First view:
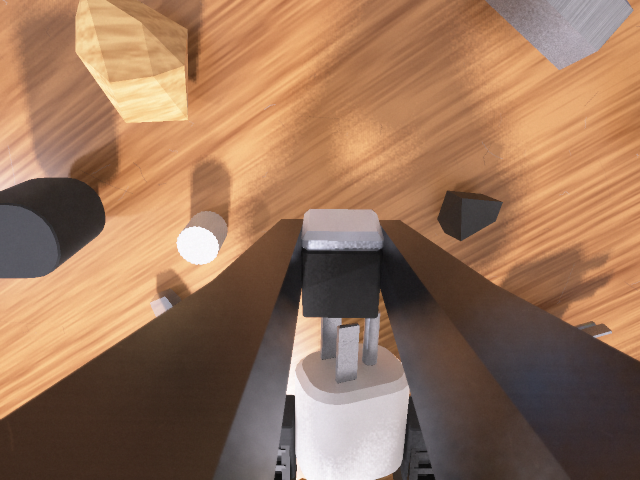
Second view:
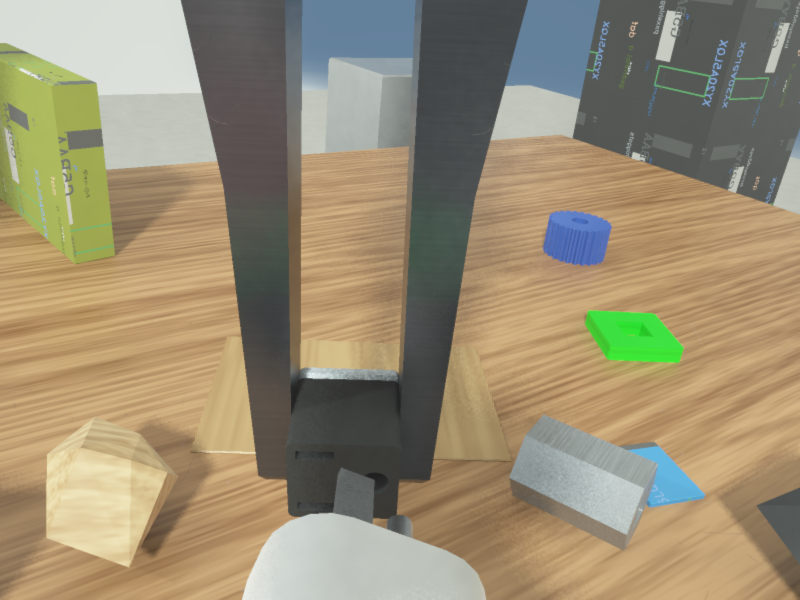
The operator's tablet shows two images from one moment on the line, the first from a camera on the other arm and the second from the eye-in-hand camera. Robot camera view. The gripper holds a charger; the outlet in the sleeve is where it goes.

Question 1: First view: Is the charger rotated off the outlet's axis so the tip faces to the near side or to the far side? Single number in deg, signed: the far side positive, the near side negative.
9

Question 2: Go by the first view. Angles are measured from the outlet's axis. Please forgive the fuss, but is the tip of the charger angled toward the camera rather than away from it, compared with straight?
No

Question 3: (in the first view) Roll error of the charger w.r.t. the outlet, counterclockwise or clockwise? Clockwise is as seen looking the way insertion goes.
Clockwise

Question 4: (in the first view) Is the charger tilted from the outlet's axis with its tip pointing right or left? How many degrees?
0 degrees

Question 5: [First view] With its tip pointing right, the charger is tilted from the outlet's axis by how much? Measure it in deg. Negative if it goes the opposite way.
0

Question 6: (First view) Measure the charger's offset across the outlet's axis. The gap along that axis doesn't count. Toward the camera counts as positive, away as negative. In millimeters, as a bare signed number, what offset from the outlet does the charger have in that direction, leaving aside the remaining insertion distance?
-1.8

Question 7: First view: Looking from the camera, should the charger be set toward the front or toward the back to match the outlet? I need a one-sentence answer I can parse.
It should be set toward the front.

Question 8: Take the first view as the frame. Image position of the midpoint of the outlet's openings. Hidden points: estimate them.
x=339, y=298

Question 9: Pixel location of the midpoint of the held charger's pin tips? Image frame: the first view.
x=355, y=312

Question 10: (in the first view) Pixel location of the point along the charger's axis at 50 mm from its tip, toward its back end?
x=348, y=446

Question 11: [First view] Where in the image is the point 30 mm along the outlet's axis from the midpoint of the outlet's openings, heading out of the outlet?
x=337, y=375

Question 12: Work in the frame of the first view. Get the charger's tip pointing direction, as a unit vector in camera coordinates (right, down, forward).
[0.02, -0.96, -0.29]

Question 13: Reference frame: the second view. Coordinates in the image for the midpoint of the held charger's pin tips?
x=369, y=513

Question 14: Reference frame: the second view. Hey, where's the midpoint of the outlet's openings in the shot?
x=342, y=482

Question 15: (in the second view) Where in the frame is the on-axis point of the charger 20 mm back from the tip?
x=364, y=597

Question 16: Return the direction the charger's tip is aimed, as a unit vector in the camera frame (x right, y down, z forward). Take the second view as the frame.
[-0.01, -0.35, 0.94]

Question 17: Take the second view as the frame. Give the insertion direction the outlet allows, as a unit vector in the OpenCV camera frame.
[-0.02, -0.49, 0.87]

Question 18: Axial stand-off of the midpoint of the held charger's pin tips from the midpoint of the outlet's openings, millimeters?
5.8 mm

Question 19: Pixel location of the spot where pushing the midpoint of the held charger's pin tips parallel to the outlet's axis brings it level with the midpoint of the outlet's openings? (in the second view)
x=369, y=489

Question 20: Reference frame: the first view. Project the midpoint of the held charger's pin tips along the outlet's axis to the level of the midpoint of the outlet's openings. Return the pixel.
x=356, y=295

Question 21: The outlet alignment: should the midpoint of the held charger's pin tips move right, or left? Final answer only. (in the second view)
Left

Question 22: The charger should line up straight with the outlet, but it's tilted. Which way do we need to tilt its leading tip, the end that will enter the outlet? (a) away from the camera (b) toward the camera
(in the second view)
b
